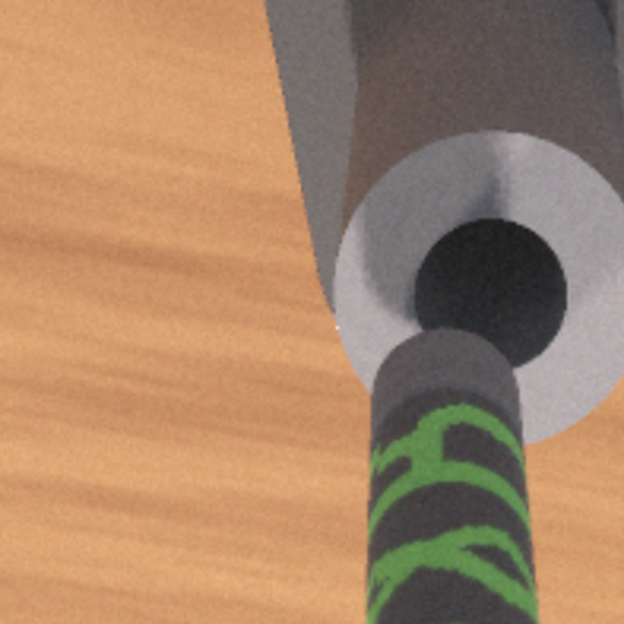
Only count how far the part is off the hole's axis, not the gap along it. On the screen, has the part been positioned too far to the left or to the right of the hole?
It has been positioned too far to the left.
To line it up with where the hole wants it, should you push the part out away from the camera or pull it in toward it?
Pull in
